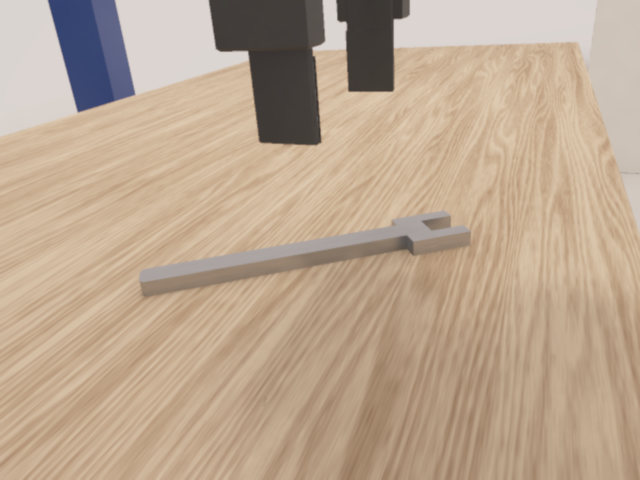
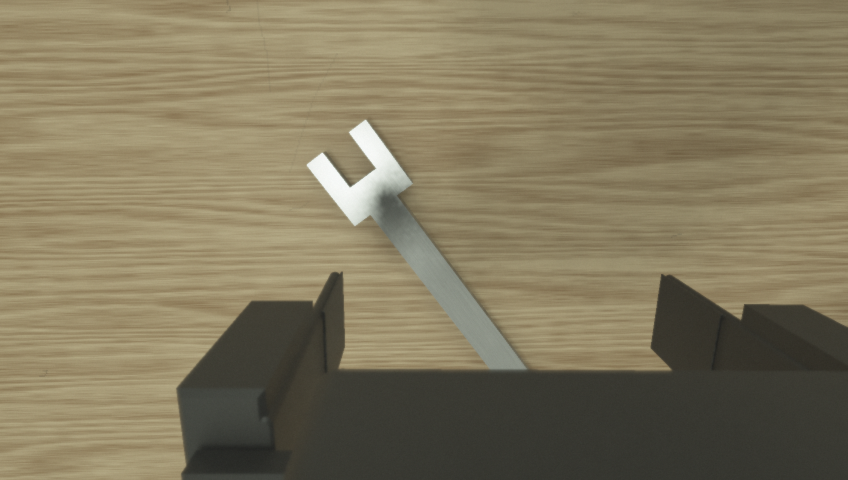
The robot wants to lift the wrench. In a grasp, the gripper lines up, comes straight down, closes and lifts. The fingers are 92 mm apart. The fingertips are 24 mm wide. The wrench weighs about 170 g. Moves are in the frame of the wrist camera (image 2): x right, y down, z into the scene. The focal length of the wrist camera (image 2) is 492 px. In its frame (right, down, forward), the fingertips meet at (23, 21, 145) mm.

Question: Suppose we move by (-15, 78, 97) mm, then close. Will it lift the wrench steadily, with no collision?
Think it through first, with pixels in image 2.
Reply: Open fingertips: (345, 441) and (531, 441)
Their height above the table: 5 mm
Way in: a finger hits the wrench at (535, 424).
Answer: No.

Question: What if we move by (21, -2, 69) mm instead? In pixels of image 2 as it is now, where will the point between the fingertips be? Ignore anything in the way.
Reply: (525, 283)

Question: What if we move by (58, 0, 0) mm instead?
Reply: (695, 310)

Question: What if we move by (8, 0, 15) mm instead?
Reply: (518, 304)

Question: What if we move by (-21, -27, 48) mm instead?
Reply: (429, 225)

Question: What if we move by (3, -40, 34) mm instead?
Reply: (495, 188)

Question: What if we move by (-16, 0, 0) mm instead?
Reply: (446, 310)

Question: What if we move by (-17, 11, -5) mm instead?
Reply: (443, 351)

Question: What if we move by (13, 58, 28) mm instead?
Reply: (526, 464)
